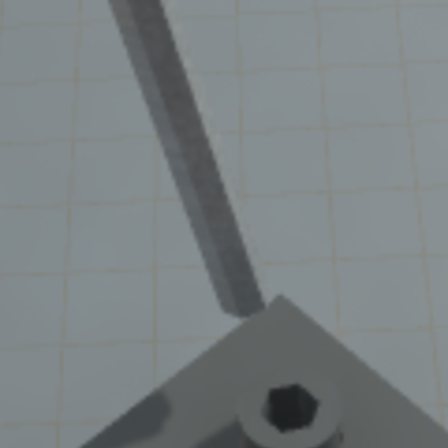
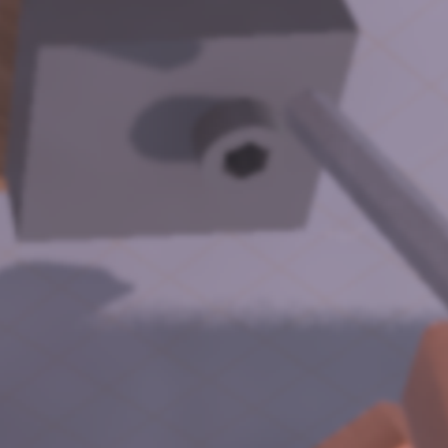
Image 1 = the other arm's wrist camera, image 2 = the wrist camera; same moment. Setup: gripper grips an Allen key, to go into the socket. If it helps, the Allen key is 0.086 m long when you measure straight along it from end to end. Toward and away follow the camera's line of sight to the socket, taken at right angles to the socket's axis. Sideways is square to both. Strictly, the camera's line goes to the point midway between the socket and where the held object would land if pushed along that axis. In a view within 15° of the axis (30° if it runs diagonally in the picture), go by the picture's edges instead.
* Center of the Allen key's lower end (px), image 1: [247, 303]
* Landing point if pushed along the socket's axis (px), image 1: [249, 324]
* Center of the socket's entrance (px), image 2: [245, 161]
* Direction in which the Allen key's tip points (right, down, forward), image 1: [0.26, 0.71, 0.65]
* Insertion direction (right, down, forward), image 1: [0.04, 0.55, 0.84]
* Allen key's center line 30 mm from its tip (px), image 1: [162, 60]
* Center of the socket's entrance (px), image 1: [289, 407]
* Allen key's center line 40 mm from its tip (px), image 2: [433, 247]
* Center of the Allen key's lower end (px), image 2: [305, 109]
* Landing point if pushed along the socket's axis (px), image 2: [297, 90]
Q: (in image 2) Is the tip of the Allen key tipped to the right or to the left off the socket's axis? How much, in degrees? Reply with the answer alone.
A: Left, 8°
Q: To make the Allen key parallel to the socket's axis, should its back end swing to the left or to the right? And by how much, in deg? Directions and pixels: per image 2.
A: Left, 8°
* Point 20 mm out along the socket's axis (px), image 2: [285, 271]
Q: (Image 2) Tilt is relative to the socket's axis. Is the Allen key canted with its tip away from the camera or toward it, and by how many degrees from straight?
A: Tip away from the camera, 17°
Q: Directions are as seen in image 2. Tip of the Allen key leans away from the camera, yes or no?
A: Yes
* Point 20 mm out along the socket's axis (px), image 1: [284, 290]
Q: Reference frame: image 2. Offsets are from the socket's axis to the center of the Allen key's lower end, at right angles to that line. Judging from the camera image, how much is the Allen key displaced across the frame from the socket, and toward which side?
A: 9 mm toward the right
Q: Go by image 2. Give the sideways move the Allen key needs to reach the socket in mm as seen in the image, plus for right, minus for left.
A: -9 mm
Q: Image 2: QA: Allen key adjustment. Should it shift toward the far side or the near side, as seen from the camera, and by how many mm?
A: Far side, 8 mm
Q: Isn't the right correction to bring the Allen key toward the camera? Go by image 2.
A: No
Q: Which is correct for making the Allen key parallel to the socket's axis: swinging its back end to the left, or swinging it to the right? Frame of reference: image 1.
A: Right
